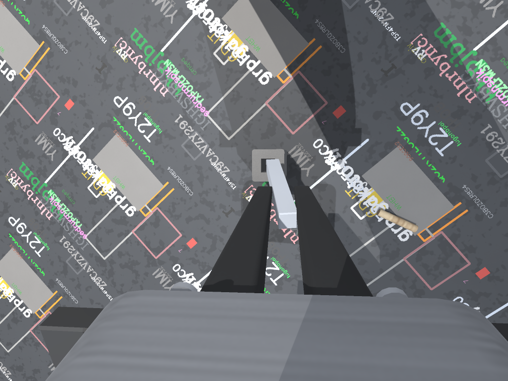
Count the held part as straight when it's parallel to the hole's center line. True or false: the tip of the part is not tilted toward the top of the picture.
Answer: False

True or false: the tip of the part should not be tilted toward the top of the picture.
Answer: True

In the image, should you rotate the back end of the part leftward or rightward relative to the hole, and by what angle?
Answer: Leftward, 11.0°

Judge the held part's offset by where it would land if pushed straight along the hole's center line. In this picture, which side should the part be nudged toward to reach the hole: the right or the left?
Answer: It should be nudged toward the left.

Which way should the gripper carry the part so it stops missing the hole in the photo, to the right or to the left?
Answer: It should carry it to the left.

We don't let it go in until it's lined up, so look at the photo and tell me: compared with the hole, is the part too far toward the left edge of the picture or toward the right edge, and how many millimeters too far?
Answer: Toward the right edge, 3.4 mm
